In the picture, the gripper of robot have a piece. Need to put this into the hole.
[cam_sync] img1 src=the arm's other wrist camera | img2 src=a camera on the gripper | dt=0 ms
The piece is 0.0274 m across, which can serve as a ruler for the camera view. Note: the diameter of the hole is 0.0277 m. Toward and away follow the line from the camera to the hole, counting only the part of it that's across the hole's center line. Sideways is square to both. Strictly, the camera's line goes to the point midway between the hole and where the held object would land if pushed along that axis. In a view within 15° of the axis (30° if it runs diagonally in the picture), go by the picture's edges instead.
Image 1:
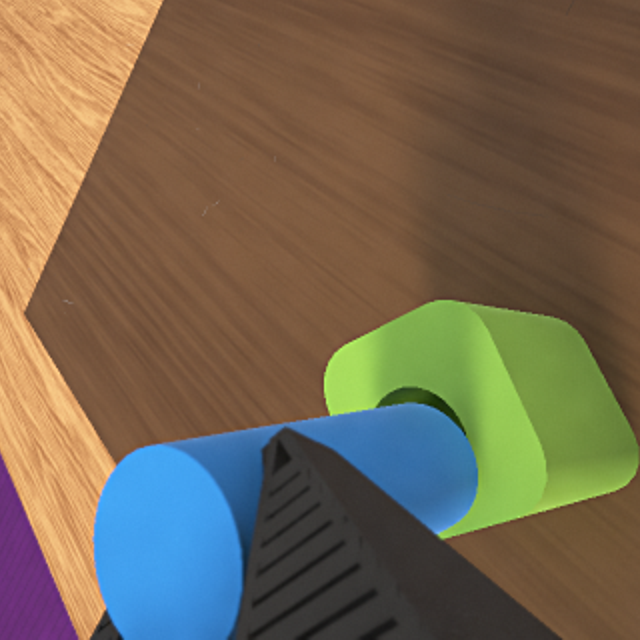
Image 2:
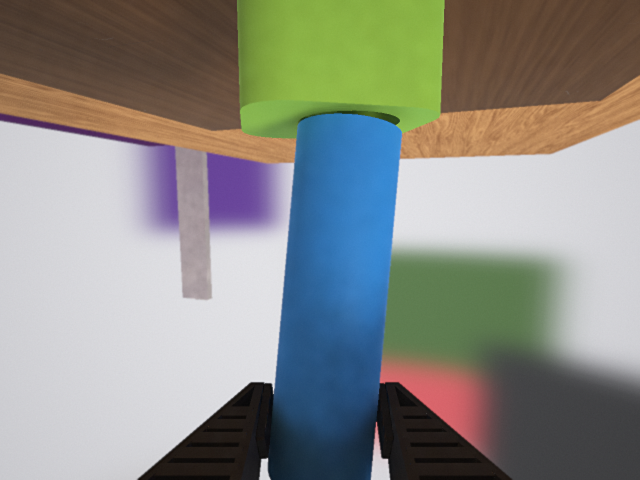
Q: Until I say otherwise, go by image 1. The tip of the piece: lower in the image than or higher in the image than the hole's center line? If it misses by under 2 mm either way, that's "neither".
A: lower

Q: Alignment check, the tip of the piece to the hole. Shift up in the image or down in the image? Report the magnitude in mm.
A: up, 4 mm

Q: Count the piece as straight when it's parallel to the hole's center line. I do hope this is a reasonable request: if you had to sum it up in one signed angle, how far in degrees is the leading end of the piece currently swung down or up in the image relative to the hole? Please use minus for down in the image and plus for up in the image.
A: +4°

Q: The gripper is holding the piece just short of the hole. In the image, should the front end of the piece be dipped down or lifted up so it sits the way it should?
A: down

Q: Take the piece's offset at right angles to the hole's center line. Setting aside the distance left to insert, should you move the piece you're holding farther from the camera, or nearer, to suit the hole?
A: Farther

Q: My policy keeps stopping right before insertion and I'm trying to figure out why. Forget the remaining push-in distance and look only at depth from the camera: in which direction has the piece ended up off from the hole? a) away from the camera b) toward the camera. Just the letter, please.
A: b

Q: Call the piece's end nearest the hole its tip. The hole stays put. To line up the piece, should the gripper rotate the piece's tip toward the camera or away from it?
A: Rotate the tip 7° toward the camera.

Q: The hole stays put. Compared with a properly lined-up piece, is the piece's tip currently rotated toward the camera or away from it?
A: The tip is rotated 7° away from the camera.

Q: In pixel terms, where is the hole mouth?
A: [415, 447]

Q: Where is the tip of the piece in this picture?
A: [418, 465]

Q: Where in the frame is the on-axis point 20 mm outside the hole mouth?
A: [367, 452]

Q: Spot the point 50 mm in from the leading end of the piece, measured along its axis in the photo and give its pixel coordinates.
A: [307, 502]

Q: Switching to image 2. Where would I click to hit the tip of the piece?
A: [349, 132]

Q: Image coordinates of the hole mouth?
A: [348, 122]

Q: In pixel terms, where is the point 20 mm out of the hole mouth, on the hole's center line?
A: [348, 196]

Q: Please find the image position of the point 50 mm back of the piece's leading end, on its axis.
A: [332, 320]

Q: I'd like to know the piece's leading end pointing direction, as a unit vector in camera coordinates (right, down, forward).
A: [0.09, -1.00, 0.00]

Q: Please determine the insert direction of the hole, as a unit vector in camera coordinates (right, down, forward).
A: [0.00, -0.99, -0.12]

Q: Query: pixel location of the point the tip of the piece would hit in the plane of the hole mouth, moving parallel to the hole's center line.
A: [349, 119]

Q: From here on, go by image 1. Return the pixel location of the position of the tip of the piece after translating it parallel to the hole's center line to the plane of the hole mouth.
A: [425, 464]

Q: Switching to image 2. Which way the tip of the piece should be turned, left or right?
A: It should be turned to the left.

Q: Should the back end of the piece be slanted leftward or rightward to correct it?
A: It should be slanted rightward.

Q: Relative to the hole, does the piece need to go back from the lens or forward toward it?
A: Back from the lens, 4 mm.

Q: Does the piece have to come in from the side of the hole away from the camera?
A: No
